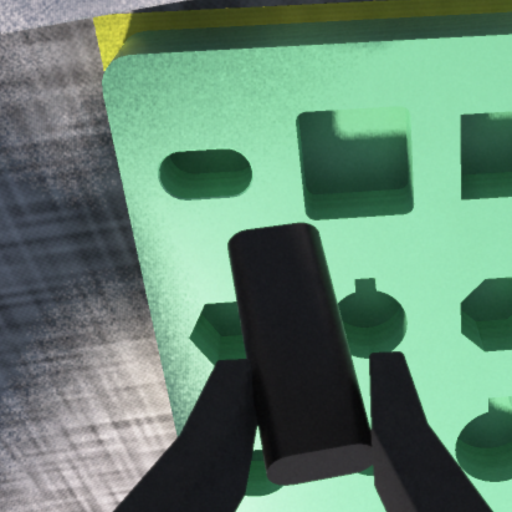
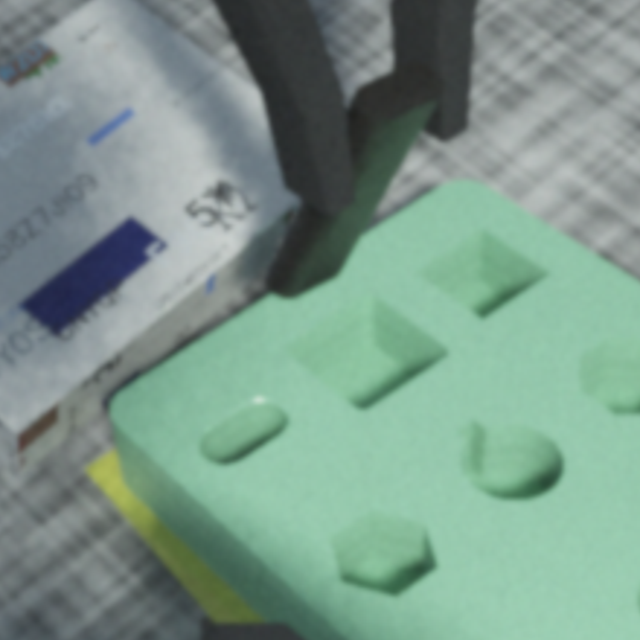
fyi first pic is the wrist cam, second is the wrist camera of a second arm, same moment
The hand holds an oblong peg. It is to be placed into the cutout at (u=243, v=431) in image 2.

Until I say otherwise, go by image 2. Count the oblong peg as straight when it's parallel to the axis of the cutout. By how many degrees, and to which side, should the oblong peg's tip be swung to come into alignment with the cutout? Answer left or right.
18 degrees, right
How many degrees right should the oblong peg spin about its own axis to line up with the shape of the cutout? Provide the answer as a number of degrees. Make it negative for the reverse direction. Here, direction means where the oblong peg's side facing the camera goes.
1
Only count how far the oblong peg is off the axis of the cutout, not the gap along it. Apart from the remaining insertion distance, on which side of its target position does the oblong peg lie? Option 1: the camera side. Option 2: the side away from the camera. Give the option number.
2
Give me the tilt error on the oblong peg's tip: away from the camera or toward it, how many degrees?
Away from the camera, 10°
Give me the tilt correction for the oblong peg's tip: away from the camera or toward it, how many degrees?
Toward the camera, 10°
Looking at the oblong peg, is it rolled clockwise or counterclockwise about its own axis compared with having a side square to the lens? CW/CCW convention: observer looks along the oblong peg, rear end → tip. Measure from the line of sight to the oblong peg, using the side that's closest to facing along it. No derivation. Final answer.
clockwise
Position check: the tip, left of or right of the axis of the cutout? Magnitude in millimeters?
right, 10.3 mm
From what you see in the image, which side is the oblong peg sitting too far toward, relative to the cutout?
The right
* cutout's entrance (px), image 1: [205, 174]
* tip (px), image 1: [274, 242]
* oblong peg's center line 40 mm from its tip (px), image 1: [322, 465]
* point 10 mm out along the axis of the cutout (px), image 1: [199, 196]
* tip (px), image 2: [303, 272]
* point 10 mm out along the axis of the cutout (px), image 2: [240, 389]
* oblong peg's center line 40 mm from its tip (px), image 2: [399, 91]
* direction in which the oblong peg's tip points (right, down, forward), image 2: [-0.12, 0.51, 0.85]
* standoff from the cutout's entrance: 27.5 mm
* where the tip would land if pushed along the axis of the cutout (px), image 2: [307, 395]
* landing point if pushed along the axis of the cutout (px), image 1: [279, 175]
